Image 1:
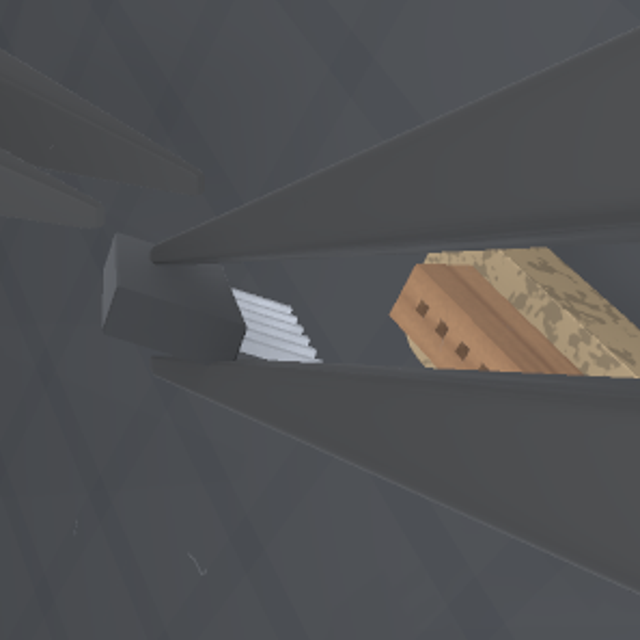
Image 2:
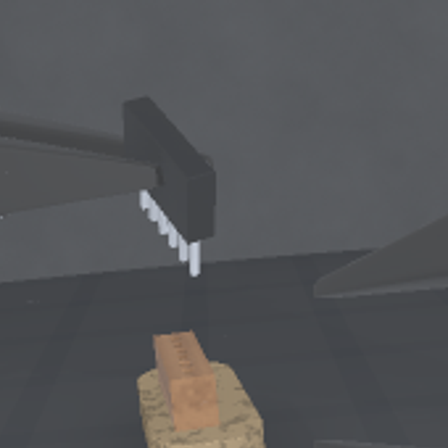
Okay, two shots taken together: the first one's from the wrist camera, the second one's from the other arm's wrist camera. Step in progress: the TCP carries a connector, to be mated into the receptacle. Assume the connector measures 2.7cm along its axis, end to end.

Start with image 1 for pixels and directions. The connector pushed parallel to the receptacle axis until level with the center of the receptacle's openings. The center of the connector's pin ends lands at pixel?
x=452, y=335
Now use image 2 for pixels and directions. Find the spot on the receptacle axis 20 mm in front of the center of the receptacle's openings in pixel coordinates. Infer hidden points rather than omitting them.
x=173, y=269
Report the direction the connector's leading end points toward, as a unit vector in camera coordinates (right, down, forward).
[-0.11, 0.68, 0.73]
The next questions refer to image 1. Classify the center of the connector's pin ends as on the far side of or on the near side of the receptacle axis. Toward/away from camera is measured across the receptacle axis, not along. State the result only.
far side
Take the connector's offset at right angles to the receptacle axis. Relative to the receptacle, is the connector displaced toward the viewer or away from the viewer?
Away from the viewer
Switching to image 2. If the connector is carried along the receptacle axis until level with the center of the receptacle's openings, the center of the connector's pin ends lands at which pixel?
x=180, y=360
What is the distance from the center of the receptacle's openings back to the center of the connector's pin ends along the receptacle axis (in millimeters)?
28.1 mm
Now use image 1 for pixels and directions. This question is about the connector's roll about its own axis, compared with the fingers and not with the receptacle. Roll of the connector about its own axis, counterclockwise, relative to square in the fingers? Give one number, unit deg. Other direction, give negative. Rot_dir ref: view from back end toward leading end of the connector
-16
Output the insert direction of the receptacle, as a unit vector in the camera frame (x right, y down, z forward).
[0.84, 0.00, 0.55]
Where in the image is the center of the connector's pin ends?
x=303, y=338
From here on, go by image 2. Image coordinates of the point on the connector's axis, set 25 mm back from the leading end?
x=166, y=143
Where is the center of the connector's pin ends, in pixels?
x=168, y=238
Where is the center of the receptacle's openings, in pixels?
x=181, y=353
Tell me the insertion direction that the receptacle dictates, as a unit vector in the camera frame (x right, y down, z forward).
[0.05, 0.94, 0.33]
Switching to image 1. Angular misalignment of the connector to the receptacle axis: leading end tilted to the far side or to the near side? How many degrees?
near side, 24°
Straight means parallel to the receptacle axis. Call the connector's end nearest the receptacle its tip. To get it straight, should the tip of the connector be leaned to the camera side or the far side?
Lean it 24° to the far side.
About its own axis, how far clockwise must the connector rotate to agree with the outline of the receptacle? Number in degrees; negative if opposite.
17
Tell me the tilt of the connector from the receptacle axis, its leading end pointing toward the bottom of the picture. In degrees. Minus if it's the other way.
18
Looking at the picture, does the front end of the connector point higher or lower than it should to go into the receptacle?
lower
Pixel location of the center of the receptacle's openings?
x=471, y=362
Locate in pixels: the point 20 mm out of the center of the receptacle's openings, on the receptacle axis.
x=367, y=365
